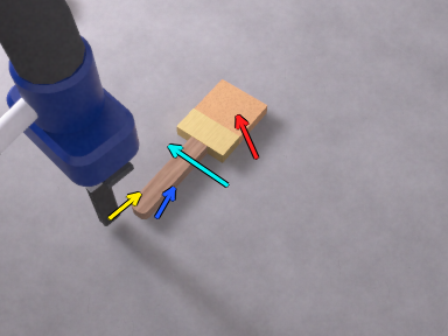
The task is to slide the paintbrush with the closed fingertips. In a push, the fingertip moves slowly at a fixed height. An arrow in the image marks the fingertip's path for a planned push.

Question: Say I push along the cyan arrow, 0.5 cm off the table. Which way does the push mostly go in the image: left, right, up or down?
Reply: left

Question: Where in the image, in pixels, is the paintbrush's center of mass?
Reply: [204, 139]

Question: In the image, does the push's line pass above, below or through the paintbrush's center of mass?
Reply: Below it

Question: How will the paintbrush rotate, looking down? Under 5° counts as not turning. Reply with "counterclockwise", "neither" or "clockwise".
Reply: clockwise
